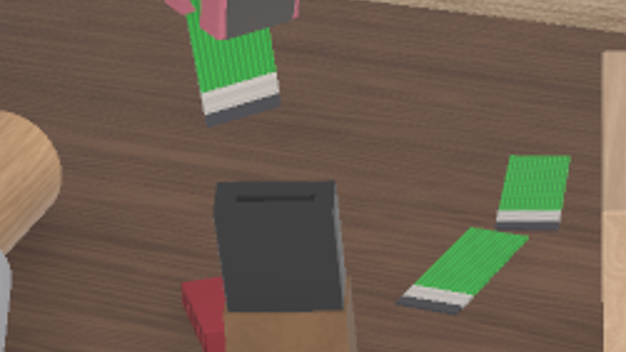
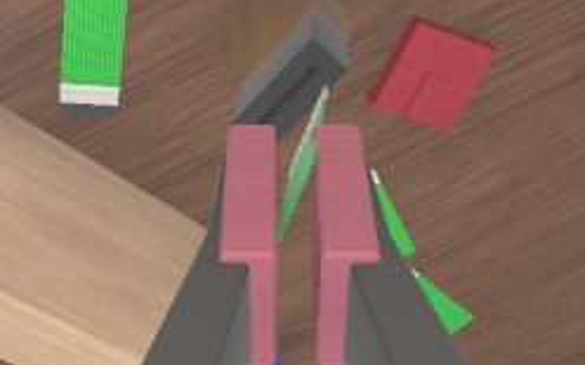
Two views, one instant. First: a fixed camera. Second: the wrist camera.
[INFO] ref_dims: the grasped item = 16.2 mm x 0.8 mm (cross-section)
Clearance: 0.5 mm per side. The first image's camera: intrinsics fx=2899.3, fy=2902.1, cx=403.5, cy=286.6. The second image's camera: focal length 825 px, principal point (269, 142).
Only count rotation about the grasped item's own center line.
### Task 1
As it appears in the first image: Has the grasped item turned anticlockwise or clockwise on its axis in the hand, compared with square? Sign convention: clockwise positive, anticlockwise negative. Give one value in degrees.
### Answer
21

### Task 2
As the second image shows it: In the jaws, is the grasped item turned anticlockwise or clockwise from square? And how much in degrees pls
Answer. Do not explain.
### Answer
21° clockwise

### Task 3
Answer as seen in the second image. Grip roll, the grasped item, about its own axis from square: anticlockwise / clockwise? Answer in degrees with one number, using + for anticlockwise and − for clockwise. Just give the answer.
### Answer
-21
